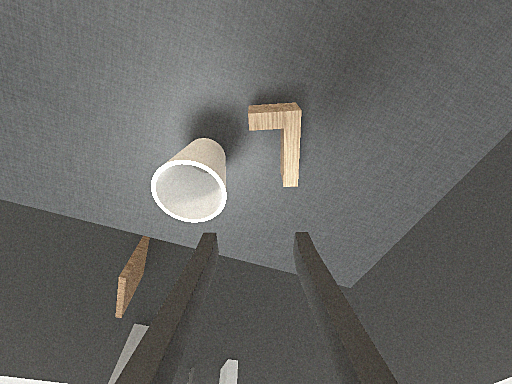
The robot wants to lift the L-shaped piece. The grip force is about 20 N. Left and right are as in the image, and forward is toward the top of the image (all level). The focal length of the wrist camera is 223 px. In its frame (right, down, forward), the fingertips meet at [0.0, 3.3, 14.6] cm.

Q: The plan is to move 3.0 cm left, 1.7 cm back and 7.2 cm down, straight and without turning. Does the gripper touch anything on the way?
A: Yes.
